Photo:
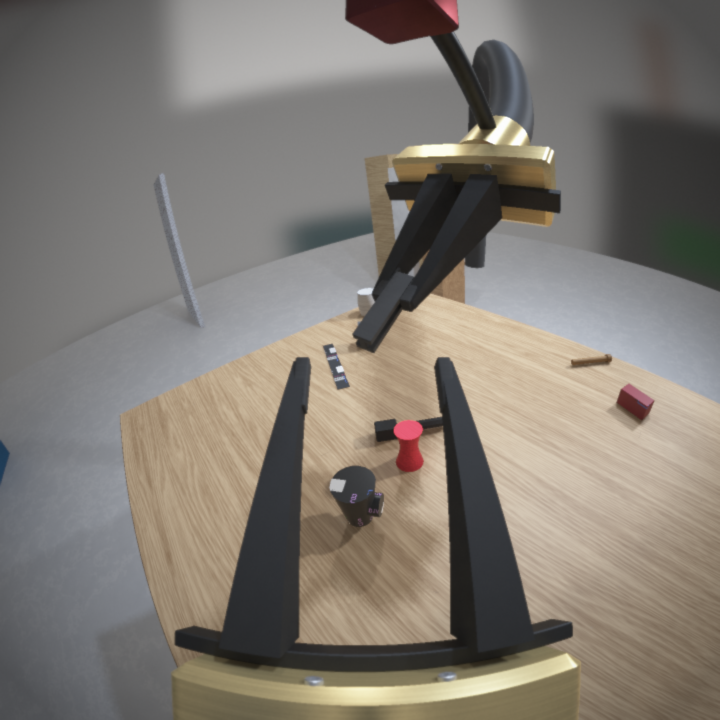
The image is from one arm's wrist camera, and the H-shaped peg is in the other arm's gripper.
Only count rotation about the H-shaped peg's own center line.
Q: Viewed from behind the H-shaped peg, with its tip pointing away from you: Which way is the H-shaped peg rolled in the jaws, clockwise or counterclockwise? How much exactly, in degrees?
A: Counterclockwise, 9.9°
